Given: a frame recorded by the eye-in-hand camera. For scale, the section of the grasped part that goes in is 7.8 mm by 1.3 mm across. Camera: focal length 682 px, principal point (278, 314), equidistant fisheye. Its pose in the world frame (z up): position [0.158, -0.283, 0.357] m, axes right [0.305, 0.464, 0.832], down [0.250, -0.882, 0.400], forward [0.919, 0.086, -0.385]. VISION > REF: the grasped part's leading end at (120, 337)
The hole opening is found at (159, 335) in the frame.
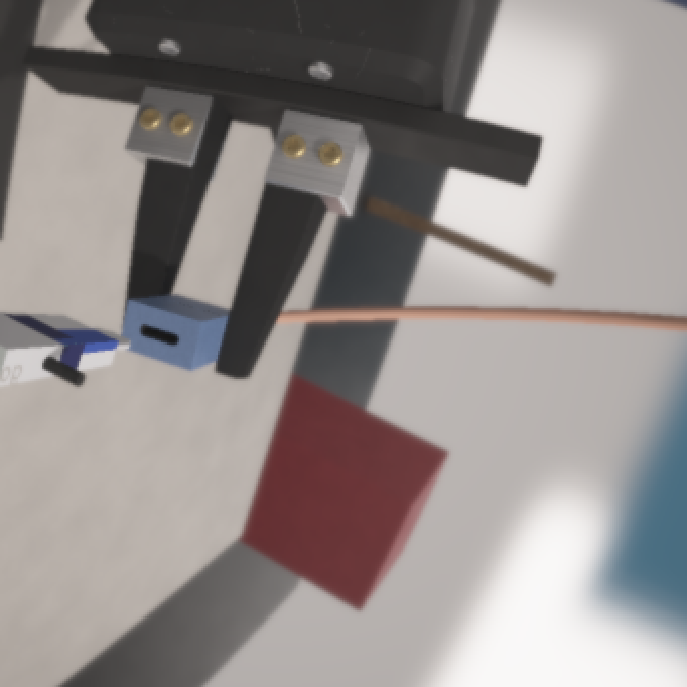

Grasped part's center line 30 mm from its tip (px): (24, 343)
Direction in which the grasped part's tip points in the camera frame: [0.26, 0.00, 0.97]
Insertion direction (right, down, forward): [0.28, -0.08, 0.96]
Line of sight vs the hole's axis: 27°
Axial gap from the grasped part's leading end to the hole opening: 11.4 mm
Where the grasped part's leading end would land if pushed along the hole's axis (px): (148, 331)
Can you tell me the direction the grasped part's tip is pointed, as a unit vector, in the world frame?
[0.97, 0.20, -0.16]
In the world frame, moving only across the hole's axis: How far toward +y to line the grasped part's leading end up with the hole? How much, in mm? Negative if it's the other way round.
0.4
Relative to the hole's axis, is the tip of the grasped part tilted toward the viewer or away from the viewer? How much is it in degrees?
Away, 2°
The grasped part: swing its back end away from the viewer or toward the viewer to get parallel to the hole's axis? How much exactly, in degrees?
Away, 2°
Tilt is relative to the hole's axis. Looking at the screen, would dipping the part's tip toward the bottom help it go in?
No
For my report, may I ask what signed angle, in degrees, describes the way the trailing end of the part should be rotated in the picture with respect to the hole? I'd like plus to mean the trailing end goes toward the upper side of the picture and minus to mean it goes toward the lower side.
-4°
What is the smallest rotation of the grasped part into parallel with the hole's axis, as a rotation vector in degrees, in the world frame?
[1, 1, 5]
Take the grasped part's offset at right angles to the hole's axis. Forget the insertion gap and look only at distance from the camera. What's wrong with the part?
Too far from the camera.
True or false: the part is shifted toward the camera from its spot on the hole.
False
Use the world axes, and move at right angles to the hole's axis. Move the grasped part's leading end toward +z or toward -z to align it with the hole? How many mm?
+z, 2.4 mm
